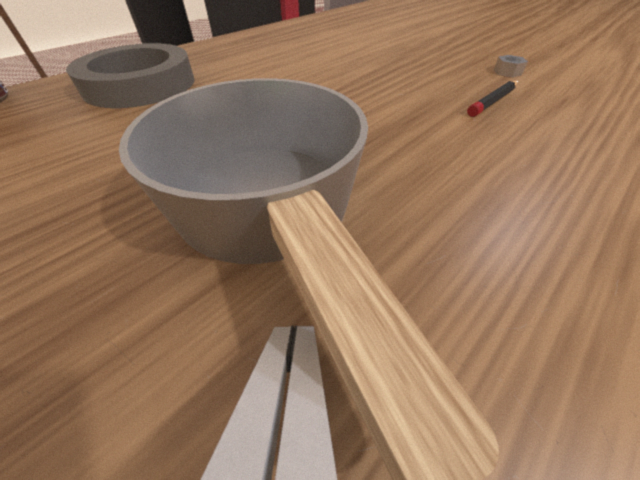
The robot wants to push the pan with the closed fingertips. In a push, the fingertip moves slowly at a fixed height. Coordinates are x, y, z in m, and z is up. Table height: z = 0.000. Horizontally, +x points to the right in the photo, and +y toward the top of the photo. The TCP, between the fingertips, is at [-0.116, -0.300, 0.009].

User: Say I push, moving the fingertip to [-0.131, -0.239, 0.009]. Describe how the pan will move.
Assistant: It slides along with almost no turn.

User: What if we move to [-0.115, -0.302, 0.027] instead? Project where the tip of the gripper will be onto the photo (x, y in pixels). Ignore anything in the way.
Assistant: [292, 313]

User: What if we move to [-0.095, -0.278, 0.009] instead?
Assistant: [344, 283]

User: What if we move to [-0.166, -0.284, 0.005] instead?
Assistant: [185, 301]
